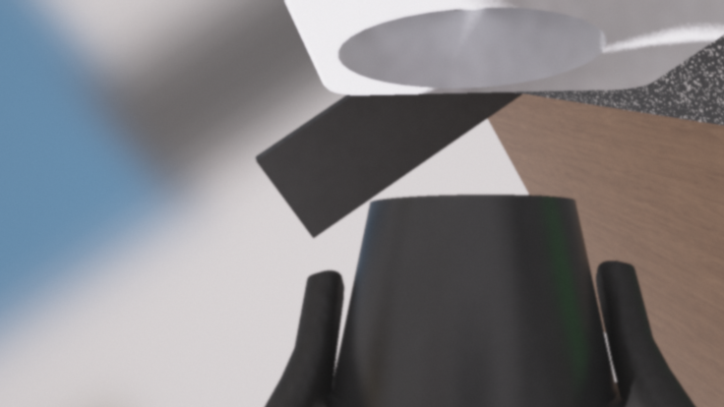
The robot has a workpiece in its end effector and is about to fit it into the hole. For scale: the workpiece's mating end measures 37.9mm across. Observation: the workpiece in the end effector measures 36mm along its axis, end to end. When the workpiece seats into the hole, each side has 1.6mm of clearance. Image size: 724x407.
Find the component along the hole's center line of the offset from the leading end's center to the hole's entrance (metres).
0.0215

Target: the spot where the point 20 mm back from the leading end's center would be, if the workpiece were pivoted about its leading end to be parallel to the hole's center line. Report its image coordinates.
(474, 309)

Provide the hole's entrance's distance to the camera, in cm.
10.9 cm

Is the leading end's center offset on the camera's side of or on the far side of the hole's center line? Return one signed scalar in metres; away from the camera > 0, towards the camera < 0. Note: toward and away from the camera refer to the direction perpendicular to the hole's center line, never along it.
0.0196

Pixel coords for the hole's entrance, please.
(470, 55)

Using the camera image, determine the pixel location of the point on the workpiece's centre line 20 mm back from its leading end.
(471, 309)

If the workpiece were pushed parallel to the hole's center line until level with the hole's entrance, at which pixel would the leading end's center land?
(468, 86)

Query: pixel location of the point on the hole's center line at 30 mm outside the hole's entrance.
(475, 247)

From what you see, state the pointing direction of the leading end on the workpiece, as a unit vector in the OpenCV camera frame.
[0.00, -1.00, -0.02]

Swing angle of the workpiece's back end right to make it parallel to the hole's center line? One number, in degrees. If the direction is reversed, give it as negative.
1

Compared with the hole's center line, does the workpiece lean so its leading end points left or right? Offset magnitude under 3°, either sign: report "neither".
neither

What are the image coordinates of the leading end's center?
(471, 202)
